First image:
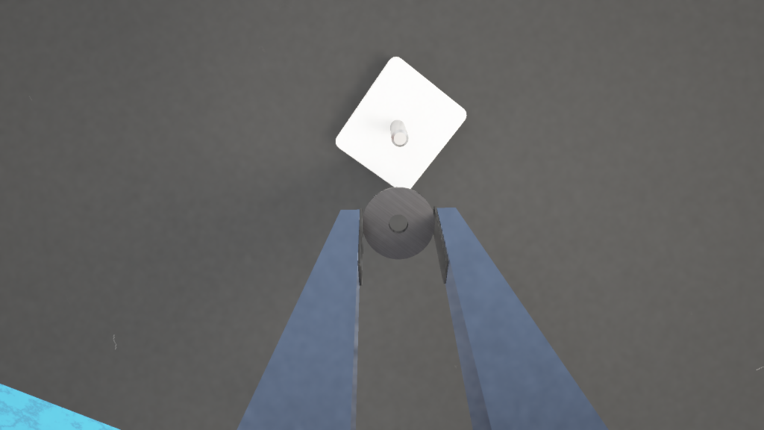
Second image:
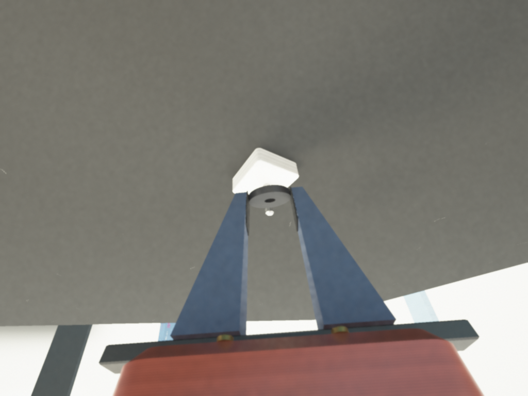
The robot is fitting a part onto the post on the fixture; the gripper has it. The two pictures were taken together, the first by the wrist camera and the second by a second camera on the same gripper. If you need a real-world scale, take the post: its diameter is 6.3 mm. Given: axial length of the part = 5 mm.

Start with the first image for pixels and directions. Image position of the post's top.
x=400, y=138
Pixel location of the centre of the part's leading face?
x=398, y=221
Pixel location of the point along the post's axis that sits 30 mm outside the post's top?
x=404, y=157
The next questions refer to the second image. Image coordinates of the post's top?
x=269, y=214
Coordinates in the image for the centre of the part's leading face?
x=268, y=193
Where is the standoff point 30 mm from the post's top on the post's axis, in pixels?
x=274, y=251
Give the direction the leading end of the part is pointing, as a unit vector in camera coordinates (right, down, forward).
[-0.12, -0.91, 0.39]
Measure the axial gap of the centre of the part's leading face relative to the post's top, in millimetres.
3.1 mm
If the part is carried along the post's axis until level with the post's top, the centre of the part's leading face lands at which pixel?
x=268, y=189
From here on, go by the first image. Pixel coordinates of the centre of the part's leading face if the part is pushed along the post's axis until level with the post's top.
x=398, y=218
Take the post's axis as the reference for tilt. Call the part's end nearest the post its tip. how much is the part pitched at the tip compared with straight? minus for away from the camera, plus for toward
-13°
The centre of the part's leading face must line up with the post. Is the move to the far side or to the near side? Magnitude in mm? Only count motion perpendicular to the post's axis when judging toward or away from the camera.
near side, 30.5 mm
